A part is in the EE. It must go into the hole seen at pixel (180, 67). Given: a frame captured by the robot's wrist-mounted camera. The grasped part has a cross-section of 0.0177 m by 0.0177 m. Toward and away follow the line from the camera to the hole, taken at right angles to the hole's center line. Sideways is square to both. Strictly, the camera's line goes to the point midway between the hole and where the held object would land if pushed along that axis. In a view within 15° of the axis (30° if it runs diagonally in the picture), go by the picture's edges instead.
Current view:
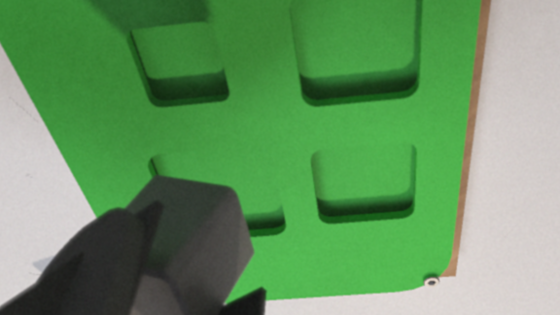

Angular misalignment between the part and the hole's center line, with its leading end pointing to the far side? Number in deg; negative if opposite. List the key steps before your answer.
If it were straight, the part would be seen about 45° from end-on
It's seen about 55° from end-on
Its rear end leans 55 - 45 = 10° to the far side, so its leading end points to the near side
Answer: -10

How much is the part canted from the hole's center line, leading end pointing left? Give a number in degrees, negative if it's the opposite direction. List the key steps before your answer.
Leading end at (206, 214)
20 mm back along its center line: (144, 298)
If it were straight, that would be at (187, 303)
The difference has a component of 42.3 px left
At about 6.5 px/mm, that's 42.3 / 6.5 = 6.5 mm
Its rear end leans asin(6.5 / 20) = 19° that way, so its leading end points right
Answer: -19

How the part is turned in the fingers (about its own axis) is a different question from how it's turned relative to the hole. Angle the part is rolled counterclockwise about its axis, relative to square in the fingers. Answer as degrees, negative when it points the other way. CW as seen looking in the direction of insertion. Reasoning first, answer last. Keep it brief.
Across its leading end, its midline runs from (170, 207) to (244, 221)
Square in the fingers, that would run from (179, 222) to (236, 205)
So it's rolled about 27° clockwise
Answer: -27

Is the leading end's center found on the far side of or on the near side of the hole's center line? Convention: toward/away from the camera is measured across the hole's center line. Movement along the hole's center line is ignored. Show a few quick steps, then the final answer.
Leading end at (206, 214), hole at (180, 67)
Gap along the axis ≈ 31.3 mm
Pushed straight in, it lands at (226, 119)
Its miss has a component of 34.6 px to the far side
Scale that way ≈ 3.86 px/mm
Offset = 34.6 / 3.86 = 9.0 mm
Answer: far side

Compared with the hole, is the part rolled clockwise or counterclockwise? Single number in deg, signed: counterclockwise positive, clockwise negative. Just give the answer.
1

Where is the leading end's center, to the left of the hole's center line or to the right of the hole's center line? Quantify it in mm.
12.6 mm right
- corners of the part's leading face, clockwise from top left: (156, 174), (234, 186), (253, 252), (182, 237)
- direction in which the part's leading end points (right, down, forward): [0.36, -0.65, 0.66]
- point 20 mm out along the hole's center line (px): (159, 120)
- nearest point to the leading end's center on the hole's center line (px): (145, 158)
